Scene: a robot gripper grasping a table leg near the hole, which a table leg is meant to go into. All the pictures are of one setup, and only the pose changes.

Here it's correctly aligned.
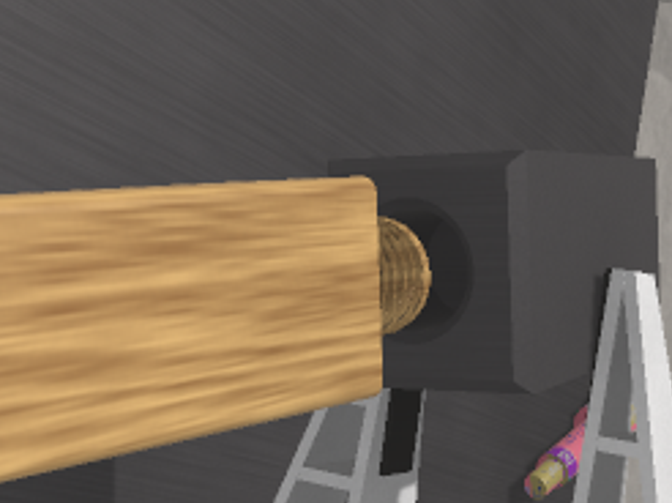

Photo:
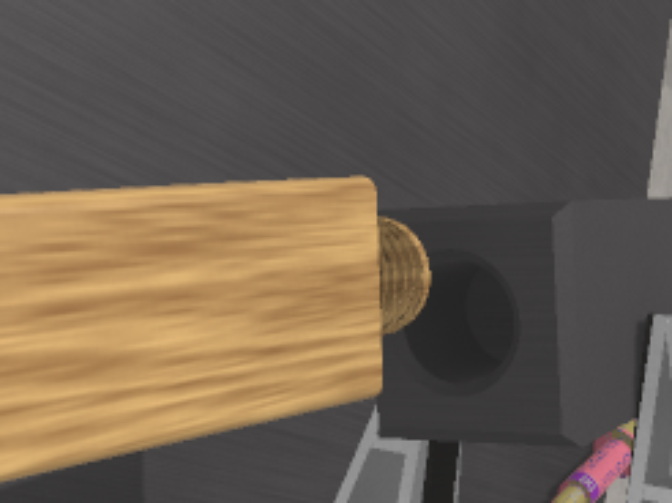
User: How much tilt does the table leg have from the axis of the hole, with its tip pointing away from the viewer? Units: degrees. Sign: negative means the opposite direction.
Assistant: 0
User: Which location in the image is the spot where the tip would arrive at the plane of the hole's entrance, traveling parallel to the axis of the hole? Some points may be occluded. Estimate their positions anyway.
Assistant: [412, 270]

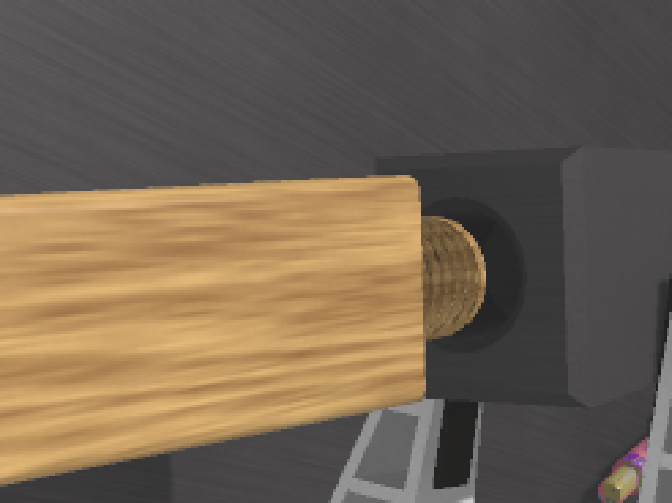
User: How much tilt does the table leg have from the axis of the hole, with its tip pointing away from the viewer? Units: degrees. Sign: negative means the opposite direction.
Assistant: -2
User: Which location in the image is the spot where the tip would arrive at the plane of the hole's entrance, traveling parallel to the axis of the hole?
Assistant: [445, 274]

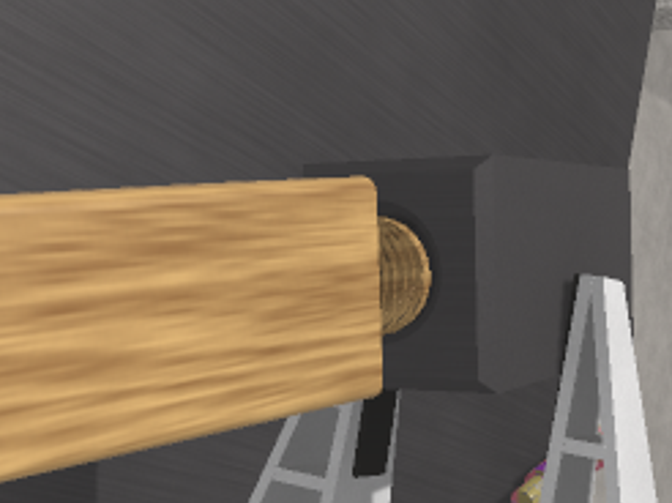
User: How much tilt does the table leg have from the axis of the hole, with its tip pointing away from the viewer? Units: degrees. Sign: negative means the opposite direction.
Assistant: 0
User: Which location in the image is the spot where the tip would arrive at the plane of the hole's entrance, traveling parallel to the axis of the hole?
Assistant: [414, 271]
